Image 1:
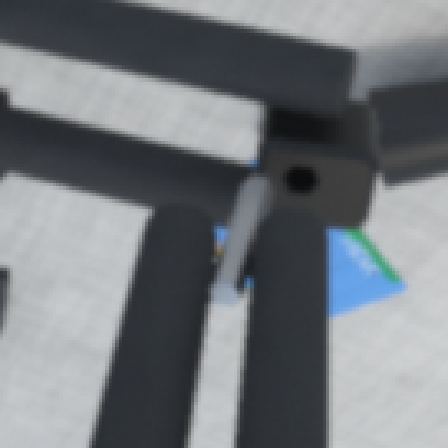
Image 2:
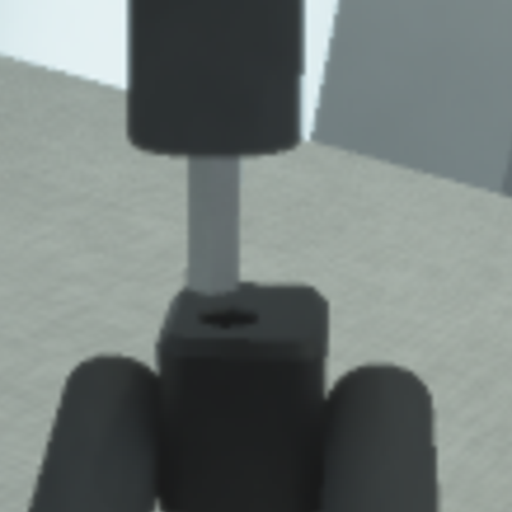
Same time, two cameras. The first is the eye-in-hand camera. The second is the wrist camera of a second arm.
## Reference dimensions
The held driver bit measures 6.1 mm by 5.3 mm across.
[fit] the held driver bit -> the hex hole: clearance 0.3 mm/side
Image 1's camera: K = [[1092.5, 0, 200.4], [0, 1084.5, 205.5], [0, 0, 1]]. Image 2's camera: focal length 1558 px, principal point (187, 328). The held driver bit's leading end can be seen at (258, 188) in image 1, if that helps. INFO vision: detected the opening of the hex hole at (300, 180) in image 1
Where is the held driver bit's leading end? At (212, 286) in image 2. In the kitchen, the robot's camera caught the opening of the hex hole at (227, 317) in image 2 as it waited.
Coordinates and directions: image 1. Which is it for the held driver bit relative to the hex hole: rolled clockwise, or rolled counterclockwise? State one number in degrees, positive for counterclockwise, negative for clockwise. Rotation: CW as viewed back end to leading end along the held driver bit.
0

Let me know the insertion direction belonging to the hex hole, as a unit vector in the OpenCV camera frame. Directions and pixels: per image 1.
[0.10, -0.55, 0.83]

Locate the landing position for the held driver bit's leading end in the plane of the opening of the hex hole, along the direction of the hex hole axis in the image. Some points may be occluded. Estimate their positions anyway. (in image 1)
(260, 170)

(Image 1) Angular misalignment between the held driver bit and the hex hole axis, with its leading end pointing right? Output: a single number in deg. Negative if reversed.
7

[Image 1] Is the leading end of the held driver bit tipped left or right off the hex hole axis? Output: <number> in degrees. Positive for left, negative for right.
-7

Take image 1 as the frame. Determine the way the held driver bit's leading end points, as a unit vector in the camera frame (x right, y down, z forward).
[0.21, -0.54, 0.81]

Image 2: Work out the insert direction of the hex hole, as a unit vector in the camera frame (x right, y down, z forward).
[0.00, 0.94, 0.34]

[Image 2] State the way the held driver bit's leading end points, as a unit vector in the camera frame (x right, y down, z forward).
[0.00, 0.90, 0.44]

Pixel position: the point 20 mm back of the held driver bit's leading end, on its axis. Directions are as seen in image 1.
(238, 250)

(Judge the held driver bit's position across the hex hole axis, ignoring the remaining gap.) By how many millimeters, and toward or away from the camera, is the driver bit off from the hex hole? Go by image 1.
2 mm toward the camera.

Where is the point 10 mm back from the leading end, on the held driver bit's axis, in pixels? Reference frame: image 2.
(213, 198)

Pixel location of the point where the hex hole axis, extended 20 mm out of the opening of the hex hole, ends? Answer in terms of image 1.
(297, 241)

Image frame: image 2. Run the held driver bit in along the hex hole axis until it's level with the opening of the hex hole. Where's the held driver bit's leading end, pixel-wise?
(212, 340)

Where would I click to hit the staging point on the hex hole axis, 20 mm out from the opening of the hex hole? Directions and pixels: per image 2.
(229, 141)
